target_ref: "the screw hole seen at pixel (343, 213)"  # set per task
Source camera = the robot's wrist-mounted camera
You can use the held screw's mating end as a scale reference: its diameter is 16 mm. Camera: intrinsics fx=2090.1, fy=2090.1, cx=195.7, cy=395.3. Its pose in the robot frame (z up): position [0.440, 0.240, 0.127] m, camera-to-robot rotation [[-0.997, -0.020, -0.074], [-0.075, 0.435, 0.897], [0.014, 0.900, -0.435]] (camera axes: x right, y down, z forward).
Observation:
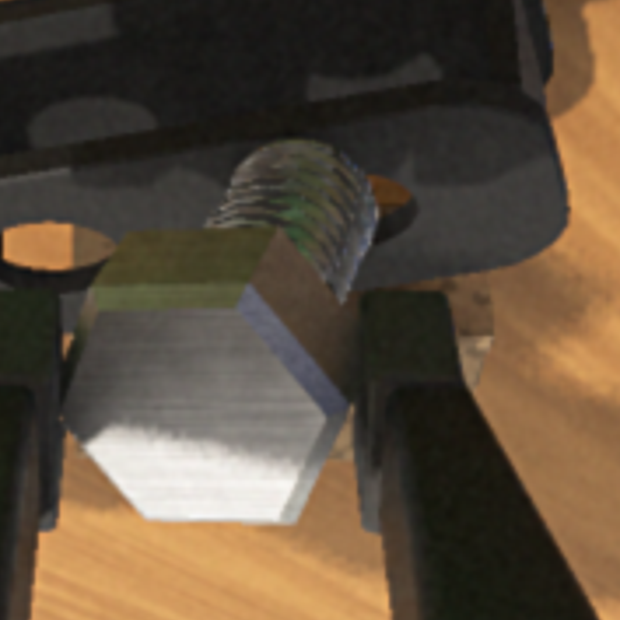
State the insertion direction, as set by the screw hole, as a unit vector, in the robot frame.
[0.00, 0.00, -1.00]
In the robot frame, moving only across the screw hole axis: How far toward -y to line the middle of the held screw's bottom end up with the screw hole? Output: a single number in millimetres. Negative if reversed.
-10.4
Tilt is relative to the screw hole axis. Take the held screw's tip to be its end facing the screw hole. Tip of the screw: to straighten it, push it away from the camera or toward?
Toward
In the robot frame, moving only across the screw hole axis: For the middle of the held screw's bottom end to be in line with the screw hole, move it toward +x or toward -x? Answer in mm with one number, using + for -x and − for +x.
+5.7
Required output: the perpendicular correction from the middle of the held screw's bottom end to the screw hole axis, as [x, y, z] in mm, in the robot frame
[-5.7, 10.4, 0.0]
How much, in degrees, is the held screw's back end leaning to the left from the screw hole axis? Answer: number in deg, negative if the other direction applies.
+15
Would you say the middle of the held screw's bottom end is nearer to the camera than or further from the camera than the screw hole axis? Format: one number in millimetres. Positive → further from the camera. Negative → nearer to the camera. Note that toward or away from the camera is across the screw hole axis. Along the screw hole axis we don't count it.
-11.2
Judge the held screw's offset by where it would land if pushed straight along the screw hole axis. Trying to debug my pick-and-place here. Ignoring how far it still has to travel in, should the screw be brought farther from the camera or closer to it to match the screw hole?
Farther
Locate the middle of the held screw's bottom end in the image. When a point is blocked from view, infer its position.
(305, 204)
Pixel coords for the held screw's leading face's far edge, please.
(297, 263)
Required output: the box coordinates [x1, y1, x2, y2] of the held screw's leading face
[238, 140, 373, 265]
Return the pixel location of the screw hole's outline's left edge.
(269, 216)
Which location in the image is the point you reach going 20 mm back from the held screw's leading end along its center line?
(253, 298)
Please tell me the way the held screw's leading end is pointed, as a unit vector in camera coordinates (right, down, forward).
[0.29, -0.53, 0.80]
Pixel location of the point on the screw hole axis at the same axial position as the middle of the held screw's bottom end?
(345, 255)
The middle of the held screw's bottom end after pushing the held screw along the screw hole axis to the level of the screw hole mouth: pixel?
(303, 160)
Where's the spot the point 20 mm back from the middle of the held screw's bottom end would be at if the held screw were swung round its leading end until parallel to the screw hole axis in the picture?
(312, 377)
